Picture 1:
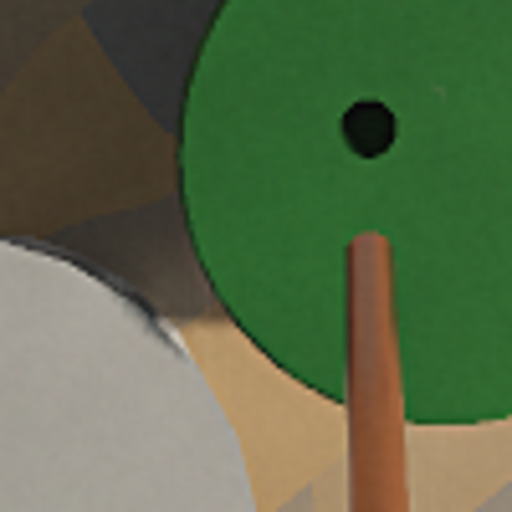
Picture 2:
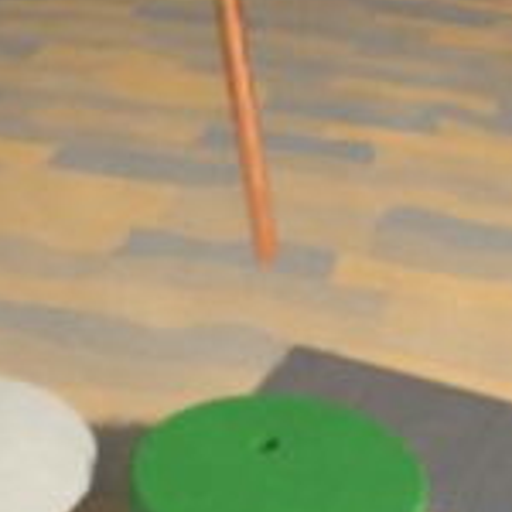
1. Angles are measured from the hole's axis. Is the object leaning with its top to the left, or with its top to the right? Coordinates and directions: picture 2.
Top to the left
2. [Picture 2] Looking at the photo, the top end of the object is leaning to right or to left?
left
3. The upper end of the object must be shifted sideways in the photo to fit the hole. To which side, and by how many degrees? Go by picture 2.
Right, 10°
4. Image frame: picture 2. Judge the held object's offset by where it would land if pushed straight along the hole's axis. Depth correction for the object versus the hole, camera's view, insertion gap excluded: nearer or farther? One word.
farther
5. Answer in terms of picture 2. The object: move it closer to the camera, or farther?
Farther
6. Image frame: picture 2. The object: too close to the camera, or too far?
Too close
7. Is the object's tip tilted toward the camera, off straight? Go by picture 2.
No.
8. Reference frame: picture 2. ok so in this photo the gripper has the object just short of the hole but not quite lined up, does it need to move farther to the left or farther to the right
farther to the right
